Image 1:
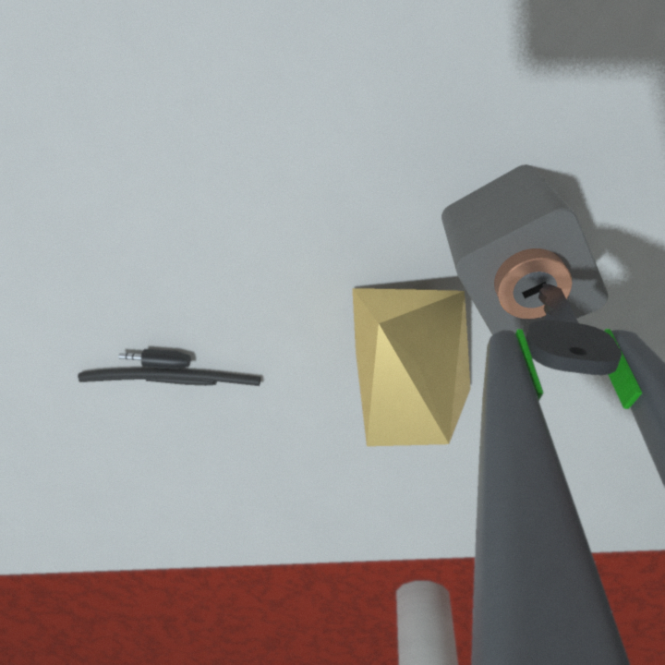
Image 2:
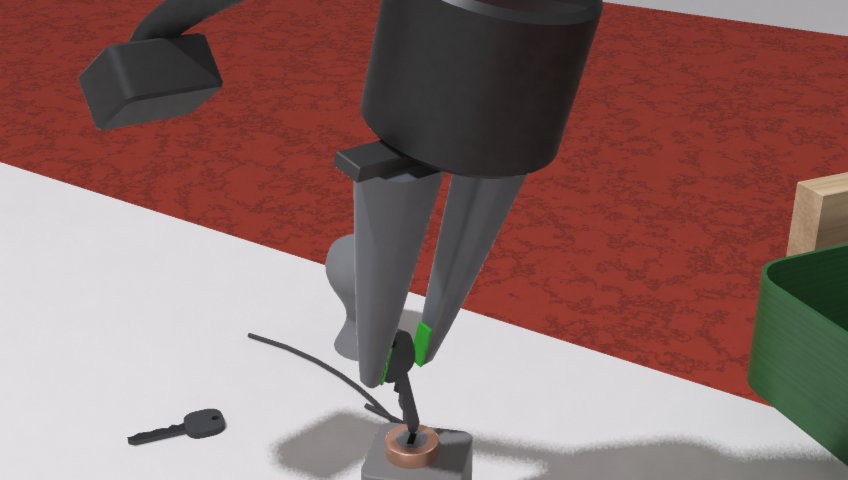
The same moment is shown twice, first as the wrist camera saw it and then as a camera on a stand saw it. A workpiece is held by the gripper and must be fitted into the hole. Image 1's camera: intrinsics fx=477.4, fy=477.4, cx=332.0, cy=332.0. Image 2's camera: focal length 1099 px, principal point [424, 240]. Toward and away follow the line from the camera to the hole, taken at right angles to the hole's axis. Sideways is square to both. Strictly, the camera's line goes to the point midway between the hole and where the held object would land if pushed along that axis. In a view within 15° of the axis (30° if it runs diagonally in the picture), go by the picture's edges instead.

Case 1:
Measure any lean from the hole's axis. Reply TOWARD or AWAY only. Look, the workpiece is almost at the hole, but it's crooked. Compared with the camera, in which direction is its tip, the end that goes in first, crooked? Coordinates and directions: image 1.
AWAY

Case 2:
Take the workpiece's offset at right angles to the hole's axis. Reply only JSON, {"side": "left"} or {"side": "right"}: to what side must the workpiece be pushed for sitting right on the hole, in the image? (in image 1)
{"side": "left"}

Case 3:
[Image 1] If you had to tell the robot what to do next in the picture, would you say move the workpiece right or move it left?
I'd say move it left.

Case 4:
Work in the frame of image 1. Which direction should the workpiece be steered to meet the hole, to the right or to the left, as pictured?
It should be steered to the left.

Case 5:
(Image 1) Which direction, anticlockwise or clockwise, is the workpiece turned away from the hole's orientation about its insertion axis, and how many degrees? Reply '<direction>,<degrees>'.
clockwise,33

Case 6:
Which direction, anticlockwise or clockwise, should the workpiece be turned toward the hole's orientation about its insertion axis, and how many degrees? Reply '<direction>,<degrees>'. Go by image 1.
anticlockwise,33

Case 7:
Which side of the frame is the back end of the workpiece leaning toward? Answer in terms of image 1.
Left

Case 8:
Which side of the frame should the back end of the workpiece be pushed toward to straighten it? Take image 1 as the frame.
Right
